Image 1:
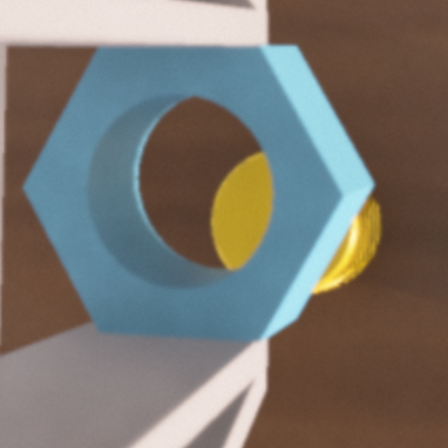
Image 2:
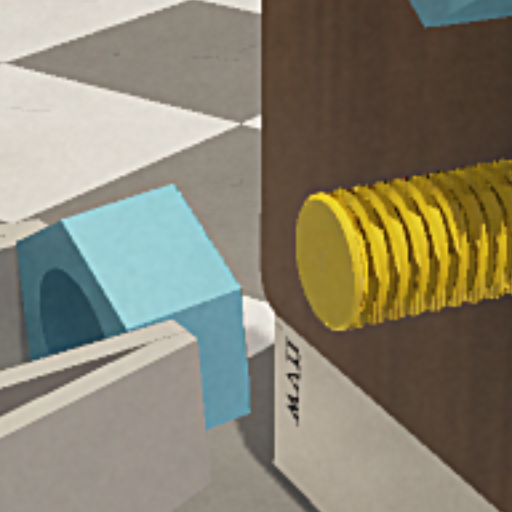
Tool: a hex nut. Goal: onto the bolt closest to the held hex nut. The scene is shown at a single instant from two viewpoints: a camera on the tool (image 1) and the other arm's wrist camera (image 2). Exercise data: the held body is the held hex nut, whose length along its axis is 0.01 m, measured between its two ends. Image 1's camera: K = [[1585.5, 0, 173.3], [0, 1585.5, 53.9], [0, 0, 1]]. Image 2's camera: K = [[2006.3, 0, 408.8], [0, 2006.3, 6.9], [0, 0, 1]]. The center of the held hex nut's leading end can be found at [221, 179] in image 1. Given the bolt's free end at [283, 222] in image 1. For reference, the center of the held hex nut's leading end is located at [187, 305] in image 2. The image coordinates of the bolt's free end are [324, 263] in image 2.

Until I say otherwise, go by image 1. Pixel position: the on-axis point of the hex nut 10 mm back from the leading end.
[179, 191]
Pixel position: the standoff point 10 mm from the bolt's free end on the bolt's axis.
[262, 220]
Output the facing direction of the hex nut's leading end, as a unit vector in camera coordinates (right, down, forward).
[0.31, 0.00, 0.95]
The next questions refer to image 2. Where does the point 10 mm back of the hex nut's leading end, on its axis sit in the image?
[78, 344]
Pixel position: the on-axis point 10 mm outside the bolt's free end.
[214, 284]
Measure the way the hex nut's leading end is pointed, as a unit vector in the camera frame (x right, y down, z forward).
[0.81, -0.23, 0.54]
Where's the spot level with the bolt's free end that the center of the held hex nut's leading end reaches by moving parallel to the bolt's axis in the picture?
[308, 280]
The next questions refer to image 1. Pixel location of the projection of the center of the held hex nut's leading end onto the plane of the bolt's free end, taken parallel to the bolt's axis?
[248, 184]
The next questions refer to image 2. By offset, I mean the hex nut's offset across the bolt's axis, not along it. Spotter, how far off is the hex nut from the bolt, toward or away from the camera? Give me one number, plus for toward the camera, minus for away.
-4 mm
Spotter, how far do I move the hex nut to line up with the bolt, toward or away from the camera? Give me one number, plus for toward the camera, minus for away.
+4 mm
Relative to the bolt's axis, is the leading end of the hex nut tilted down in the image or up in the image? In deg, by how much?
8° up
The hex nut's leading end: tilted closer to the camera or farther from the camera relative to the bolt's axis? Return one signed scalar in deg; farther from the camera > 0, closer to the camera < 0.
3
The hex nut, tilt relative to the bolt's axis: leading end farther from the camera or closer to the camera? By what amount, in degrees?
3° farther
